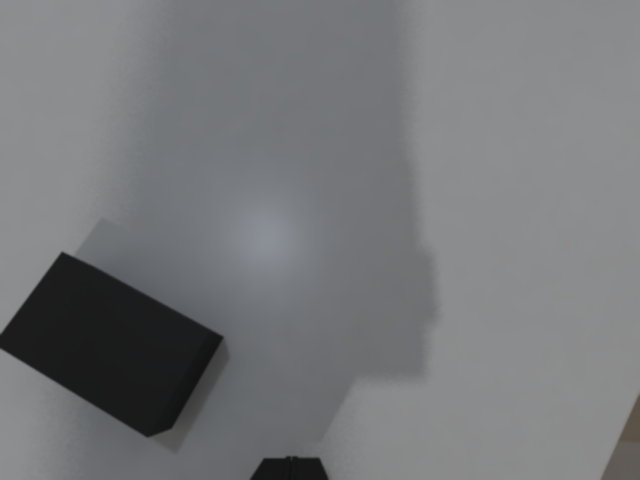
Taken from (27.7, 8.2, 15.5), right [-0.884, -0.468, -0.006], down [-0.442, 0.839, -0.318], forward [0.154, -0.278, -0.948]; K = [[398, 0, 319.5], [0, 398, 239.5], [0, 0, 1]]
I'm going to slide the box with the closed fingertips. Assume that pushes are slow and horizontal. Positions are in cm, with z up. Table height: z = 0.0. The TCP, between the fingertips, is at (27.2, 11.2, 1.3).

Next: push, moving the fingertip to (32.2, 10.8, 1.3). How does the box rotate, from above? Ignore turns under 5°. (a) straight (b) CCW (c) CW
a

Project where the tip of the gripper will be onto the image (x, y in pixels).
(168, 380)

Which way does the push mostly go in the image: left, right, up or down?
left

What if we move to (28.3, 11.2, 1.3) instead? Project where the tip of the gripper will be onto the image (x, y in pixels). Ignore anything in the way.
(262, 452)

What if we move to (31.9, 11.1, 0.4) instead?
(178, 391)

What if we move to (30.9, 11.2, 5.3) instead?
(141, 427)

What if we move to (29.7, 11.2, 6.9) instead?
(154, 469)

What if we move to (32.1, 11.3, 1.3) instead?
(163, 395)

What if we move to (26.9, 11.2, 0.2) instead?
(302, 468)
